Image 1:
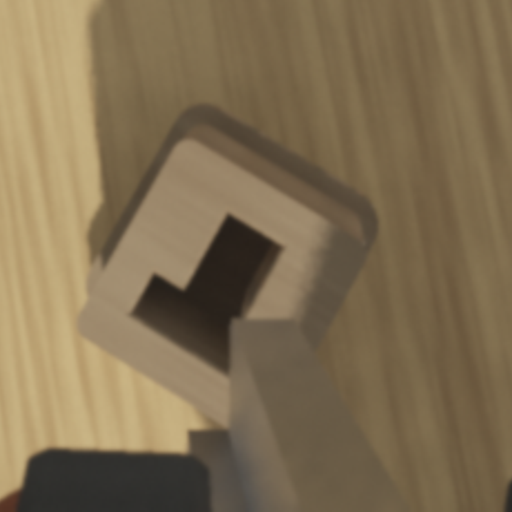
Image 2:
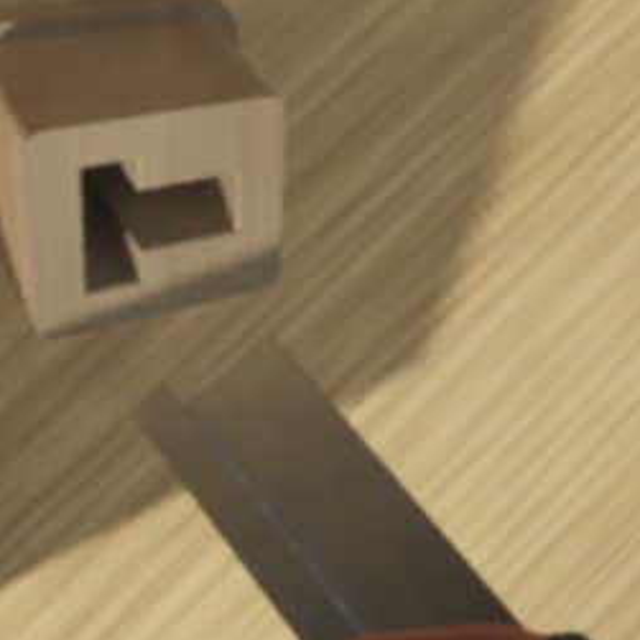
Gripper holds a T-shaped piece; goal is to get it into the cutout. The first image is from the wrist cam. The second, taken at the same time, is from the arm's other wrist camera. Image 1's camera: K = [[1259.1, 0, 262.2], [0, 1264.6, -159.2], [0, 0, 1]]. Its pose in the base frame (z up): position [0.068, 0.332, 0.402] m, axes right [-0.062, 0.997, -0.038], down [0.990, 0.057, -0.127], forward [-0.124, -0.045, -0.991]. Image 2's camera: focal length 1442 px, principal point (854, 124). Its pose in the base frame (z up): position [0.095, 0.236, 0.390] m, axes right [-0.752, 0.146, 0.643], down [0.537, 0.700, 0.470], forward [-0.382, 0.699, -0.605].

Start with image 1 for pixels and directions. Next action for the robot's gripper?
Tilt the T-shaped piece's back end 8° to the left and 3° toward the bottom of the picture, pivoting on its leading end. Roll it 29° clockwise, as seen from its back end. Shift the T-shaped piece 4.6 mm to the left and 4.3 mm toward the top of the picture. Then push it straight in.
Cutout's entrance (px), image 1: (221, 288)
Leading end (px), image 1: (260, 395)
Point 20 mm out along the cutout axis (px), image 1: (204, 343)
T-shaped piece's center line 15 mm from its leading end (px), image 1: (280, 448)
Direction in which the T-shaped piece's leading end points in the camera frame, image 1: [-0.09, 0.18, 0.98]
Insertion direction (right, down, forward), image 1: [0.04, 0.13, 0.99]
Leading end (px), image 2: (225, 394)
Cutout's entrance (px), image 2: (163, 216)
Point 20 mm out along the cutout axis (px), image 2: (248, 339)
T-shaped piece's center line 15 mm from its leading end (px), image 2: (317, 510)
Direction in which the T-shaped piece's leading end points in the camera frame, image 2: [-0.70, -0.52, 0.49]
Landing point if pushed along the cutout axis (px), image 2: (147, 275)
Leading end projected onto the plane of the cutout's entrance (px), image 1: (268, 335)
